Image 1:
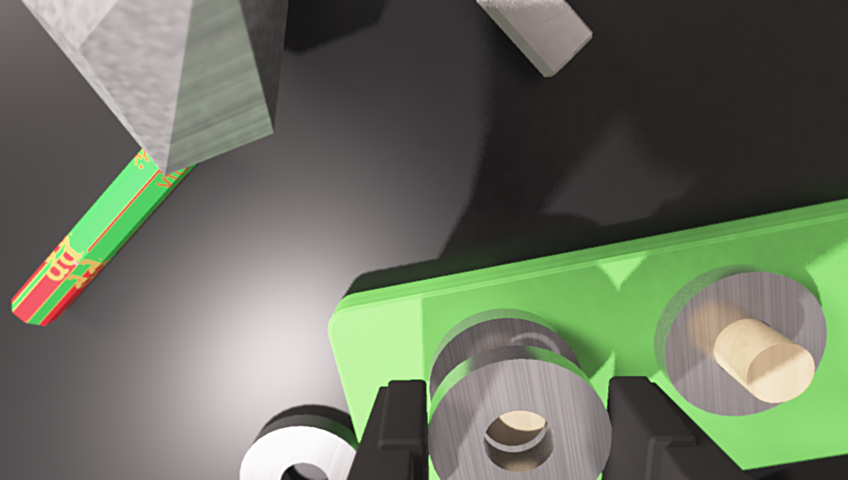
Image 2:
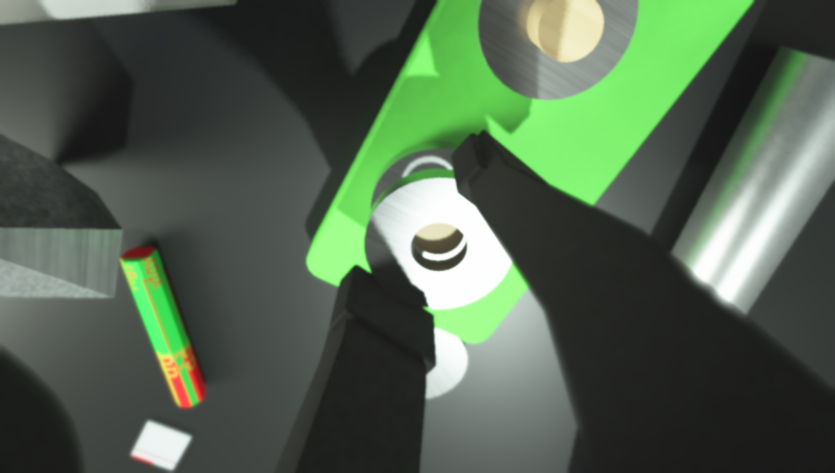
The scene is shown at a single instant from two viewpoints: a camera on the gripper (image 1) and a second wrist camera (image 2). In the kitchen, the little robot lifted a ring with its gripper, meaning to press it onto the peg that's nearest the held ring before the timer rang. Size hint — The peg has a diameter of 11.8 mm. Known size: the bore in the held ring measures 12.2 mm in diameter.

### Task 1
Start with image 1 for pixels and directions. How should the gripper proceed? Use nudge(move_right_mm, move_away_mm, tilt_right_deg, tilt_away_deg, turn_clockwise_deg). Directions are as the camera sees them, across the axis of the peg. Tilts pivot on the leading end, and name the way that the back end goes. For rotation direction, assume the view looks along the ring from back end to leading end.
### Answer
nudge(0.0, 0.0, 0, 0, 0)
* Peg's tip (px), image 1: (513, 418)
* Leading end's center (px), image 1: (514, 423)
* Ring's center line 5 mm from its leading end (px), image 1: (518, 441)
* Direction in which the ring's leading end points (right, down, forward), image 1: [0.02, -0.25, 0.97]
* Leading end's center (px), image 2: (438, 235)
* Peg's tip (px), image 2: (438, 232)
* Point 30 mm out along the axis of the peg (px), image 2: (444, 317)
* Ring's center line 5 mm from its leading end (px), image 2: (439, 247)
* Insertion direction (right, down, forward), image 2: [0.00, -0.49, 0.87]
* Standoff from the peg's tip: 1 mm
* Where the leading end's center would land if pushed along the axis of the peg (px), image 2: (438, 232)
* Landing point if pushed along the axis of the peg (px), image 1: (513, 418)
